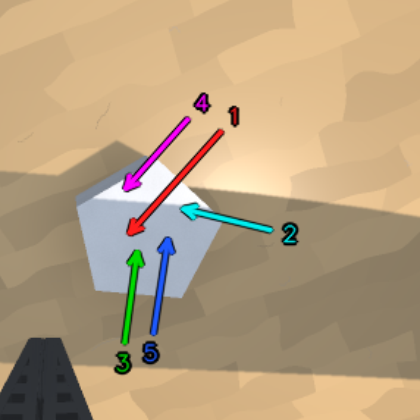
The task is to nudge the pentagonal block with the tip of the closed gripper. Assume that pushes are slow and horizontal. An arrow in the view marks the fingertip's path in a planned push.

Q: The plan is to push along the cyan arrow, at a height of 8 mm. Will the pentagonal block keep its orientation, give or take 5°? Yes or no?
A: No
